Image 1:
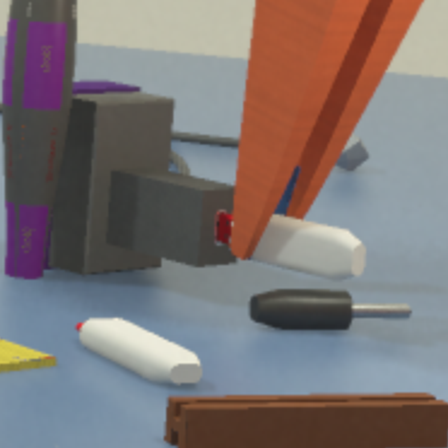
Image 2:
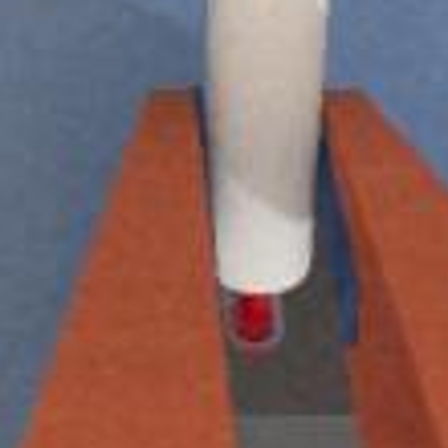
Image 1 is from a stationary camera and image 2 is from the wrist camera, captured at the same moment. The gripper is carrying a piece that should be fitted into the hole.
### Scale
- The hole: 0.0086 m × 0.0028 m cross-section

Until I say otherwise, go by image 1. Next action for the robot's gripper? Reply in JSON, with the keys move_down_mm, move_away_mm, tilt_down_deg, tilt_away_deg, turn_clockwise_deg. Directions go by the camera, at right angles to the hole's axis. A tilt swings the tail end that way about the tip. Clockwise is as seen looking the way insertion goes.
{"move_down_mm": 0.1, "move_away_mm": -0.1, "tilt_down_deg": 0, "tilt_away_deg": 0, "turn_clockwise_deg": 0}
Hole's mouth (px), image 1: x=220, y=227
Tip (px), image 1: x=221, y=227
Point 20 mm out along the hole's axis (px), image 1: x=275, y=240
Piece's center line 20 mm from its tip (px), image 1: x=276, y=240
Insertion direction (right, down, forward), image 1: [-0.55, -0.15, 0.82]
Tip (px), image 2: x=250, y=295
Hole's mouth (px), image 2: x=251, y=296
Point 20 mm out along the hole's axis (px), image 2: x=260, y=89
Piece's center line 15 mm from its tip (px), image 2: x=258, y=143
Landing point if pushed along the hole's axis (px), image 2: x=250, y=297
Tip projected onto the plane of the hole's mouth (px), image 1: x=220, y=227
